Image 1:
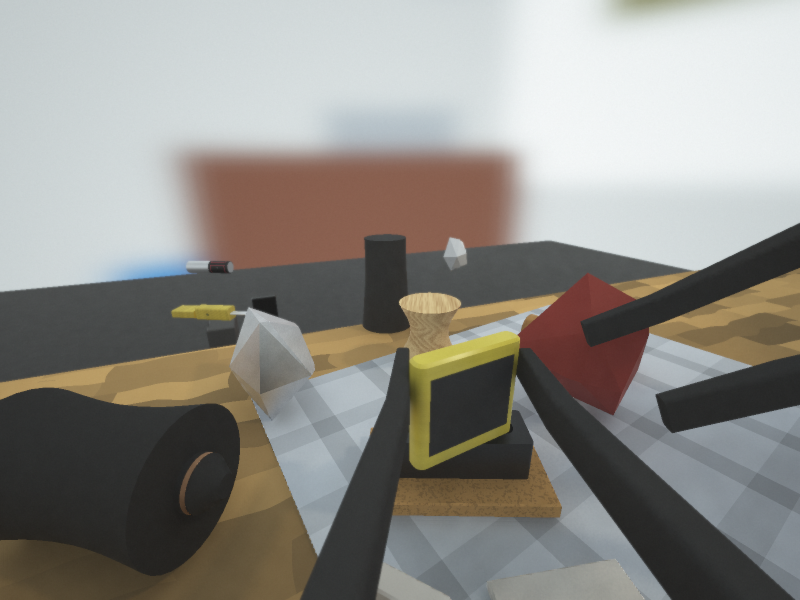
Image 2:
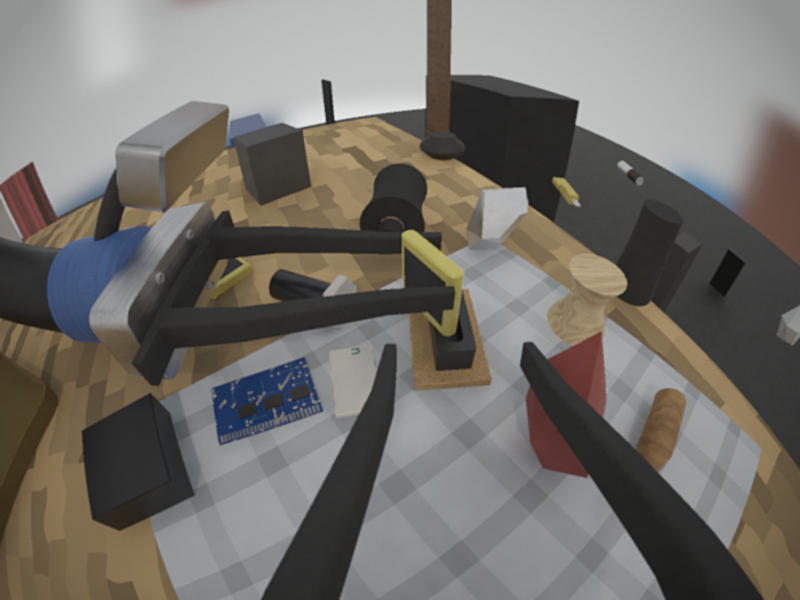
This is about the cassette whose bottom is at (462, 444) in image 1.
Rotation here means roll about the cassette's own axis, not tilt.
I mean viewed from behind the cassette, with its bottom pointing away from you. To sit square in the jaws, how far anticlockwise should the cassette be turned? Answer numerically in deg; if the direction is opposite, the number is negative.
-30
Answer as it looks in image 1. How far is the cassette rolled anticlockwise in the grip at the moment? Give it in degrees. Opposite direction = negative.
+30
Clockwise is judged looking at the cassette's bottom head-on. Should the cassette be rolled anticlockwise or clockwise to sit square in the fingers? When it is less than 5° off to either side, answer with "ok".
anticlockwise
